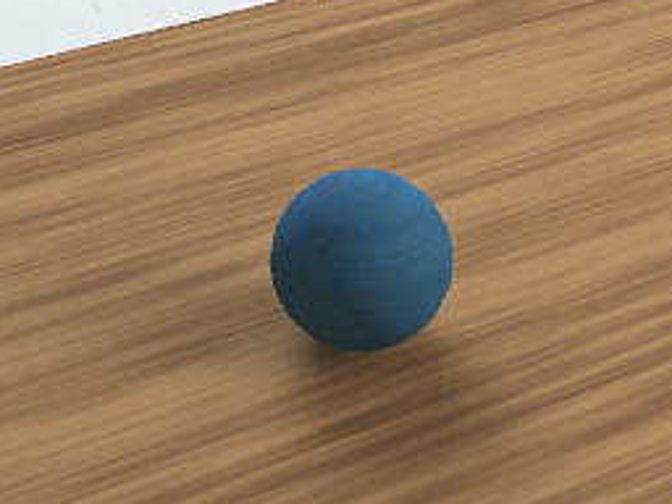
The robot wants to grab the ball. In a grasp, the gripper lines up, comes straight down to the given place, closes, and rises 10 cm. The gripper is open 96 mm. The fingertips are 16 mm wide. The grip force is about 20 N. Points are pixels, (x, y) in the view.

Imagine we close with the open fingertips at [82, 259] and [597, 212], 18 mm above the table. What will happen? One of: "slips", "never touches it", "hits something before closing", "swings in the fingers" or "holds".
holds
